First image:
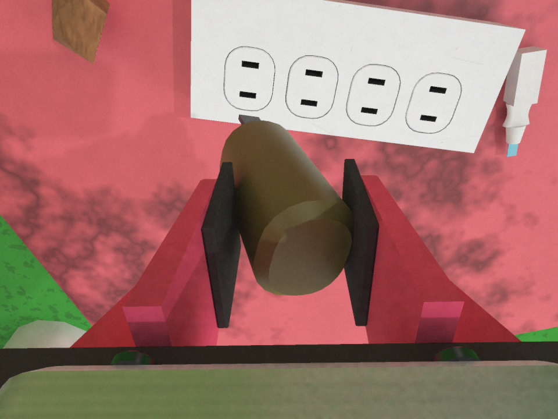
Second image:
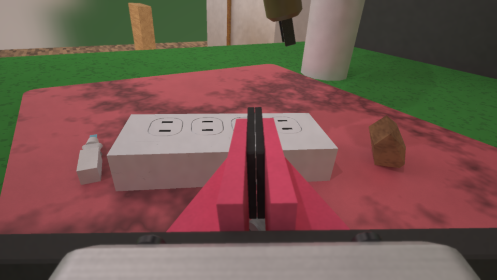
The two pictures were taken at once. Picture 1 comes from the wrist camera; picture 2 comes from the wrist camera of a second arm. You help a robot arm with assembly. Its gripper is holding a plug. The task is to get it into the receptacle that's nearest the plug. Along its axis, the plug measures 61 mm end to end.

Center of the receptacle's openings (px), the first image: (249, 80)
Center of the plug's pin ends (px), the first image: (244, 136)
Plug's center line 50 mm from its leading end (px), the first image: (293, 227)
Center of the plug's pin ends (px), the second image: (288, 43)
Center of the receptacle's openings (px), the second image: (284, 124)
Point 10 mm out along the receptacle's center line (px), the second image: (286, 111)
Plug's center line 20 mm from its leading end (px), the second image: (283, 8)
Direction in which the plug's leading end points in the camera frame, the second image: [0.24, 0.83, 0.51]
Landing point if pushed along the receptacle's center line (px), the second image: (279, 121)
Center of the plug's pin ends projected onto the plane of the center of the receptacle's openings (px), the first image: (255, 91)
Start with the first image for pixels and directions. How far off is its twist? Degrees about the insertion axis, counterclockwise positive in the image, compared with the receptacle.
-7
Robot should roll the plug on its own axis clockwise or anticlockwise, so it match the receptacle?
anticlockwise
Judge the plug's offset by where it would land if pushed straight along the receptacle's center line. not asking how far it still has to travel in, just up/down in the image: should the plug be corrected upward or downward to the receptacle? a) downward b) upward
b
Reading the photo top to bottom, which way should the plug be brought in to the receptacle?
Toward the top
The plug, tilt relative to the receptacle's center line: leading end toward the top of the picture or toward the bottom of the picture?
Up
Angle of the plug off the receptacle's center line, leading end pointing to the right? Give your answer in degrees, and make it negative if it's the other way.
-17
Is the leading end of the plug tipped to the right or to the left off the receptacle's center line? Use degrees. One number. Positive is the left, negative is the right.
17
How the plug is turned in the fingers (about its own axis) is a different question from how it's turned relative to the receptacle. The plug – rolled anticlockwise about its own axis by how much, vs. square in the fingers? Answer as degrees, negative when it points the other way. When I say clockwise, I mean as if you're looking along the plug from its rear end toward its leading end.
-16
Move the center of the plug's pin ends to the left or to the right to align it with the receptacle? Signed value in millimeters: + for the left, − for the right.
2.5
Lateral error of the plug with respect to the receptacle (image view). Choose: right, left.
Right
